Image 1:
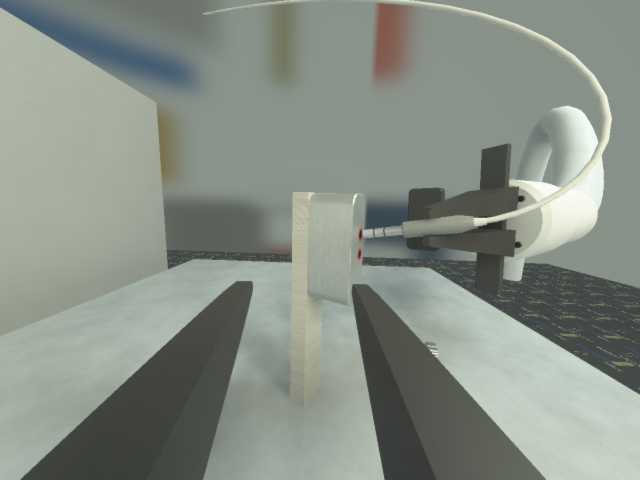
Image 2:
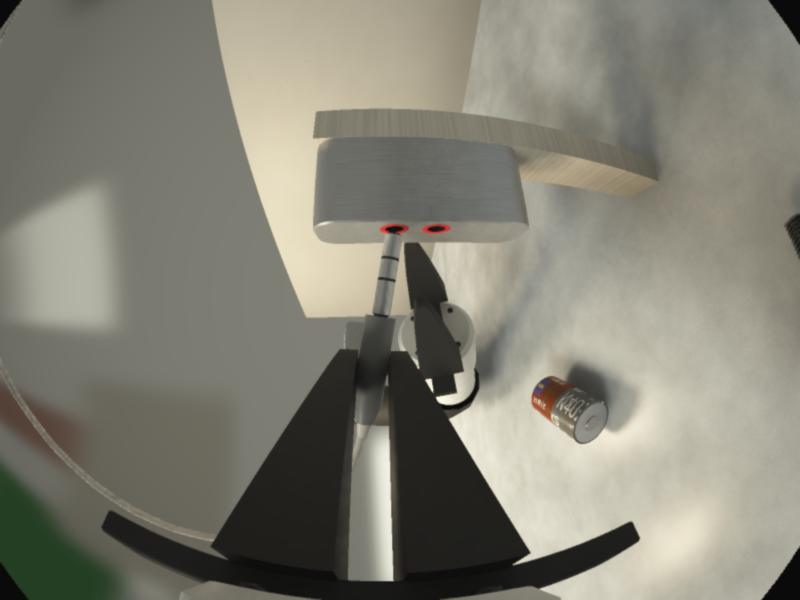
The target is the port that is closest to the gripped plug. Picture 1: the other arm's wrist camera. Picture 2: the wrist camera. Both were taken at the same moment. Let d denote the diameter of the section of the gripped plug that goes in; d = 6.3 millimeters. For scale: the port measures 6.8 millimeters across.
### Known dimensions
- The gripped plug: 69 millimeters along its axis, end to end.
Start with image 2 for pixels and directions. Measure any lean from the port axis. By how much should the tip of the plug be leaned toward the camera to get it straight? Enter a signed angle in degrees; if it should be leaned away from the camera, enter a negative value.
-3°

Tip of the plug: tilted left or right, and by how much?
Right by 11°

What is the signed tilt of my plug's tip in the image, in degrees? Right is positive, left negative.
11°
